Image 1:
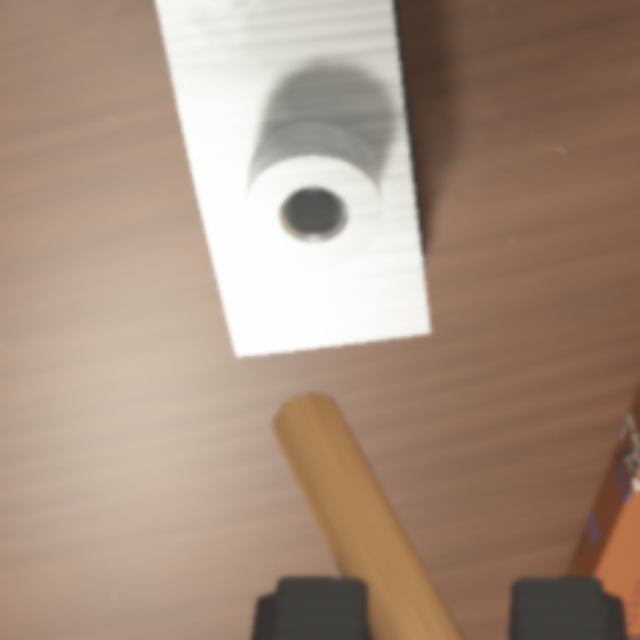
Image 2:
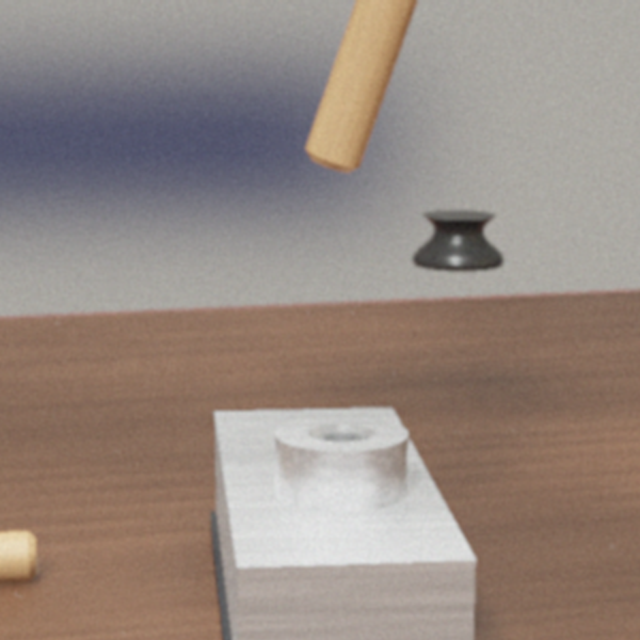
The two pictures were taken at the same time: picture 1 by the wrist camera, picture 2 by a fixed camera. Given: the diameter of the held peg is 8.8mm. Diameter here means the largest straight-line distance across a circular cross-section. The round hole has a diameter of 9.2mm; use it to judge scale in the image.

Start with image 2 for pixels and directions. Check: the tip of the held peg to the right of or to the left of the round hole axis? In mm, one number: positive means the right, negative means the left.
-1.9
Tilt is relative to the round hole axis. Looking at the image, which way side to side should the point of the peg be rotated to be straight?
Right
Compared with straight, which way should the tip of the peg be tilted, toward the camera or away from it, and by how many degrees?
Toward the camera, 3°
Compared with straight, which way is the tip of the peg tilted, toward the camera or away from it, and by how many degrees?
Away from the camera, 3°
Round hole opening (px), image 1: [313, 215]
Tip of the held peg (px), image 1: [302, 411]
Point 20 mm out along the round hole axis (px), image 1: [314, 297]
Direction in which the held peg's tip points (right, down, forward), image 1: [-0.42, -0.53, 0.74]
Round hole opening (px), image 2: [341, 433]
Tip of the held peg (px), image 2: [330, 165]
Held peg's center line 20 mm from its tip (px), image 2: [373, 39]
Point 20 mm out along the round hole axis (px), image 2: [342, 311]
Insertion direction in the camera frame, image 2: [-0.01, 0.95, 0.30]
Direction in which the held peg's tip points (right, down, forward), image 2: [-0.33, 0.88, 0.33]
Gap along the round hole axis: 43.0 mm
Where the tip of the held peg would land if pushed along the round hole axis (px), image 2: [329, 433]
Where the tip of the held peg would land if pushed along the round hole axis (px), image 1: [301, 215]
